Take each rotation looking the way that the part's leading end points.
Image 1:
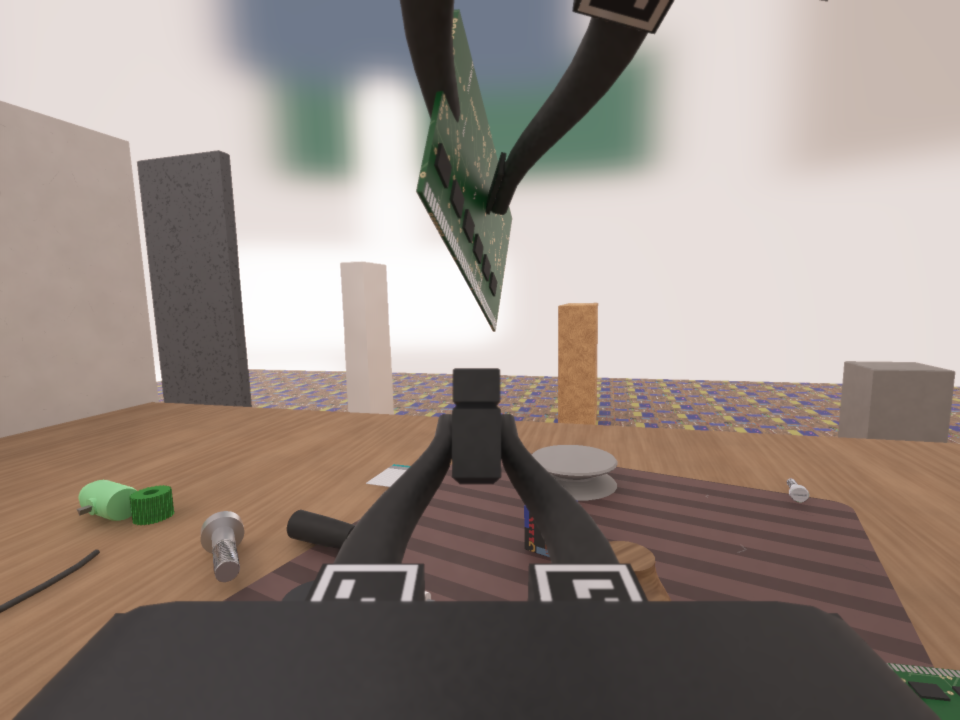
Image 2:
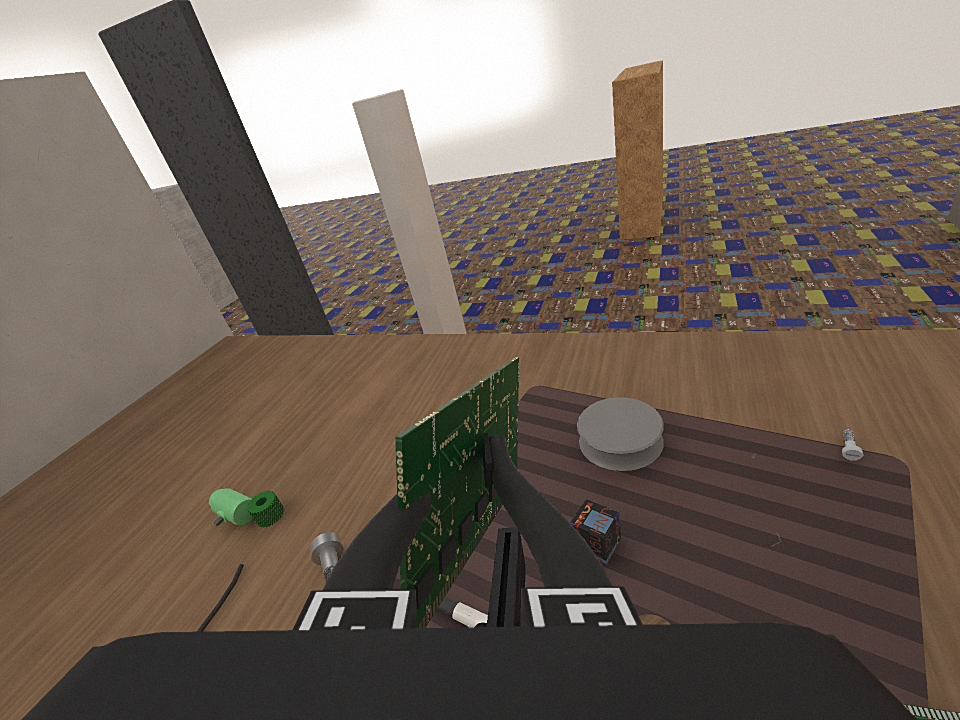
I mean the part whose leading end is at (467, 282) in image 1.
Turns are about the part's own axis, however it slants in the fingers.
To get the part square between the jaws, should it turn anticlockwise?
yes
